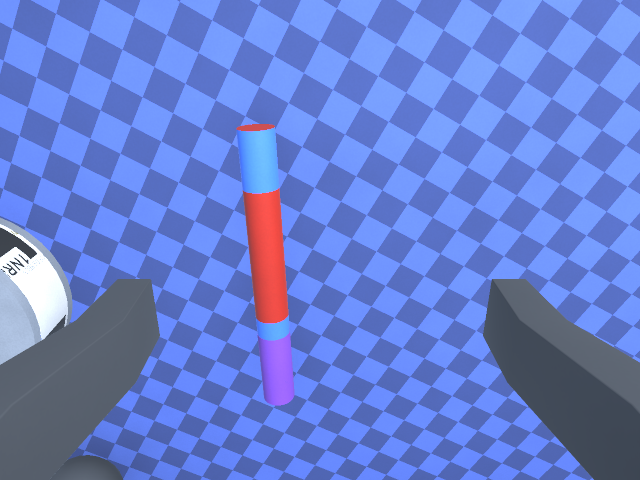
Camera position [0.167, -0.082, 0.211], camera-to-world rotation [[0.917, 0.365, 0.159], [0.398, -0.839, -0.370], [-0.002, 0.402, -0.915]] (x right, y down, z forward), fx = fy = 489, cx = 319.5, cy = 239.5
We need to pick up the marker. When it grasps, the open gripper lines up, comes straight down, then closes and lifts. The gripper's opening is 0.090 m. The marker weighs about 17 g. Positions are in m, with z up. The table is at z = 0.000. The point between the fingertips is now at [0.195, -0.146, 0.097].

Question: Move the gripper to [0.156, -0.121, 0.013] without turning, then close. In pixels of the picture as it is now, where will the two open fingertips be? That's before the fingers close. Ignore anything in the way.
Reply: [143, 111] and [369, 111]

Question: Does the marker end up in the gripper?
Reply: No.
